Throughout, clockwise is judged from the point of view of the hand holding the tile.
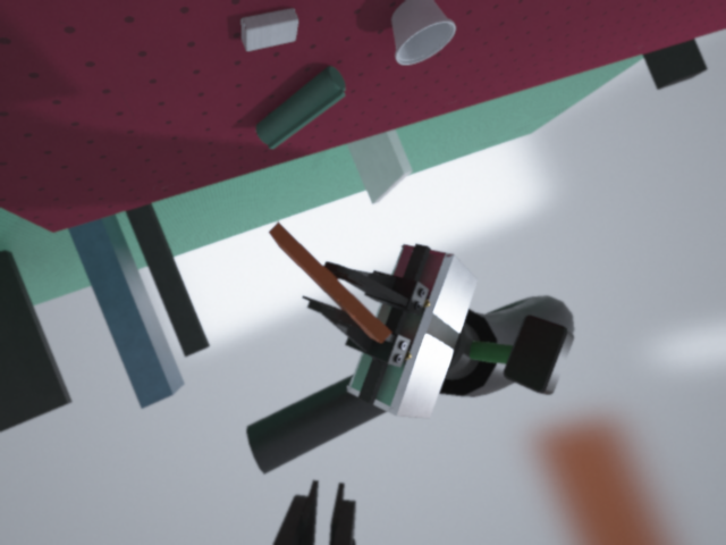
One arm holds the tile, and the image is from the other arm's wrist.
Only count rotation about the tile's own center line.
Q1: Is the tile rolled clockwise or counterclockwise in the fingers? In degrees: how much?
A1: Counterclockwise, 22.9°
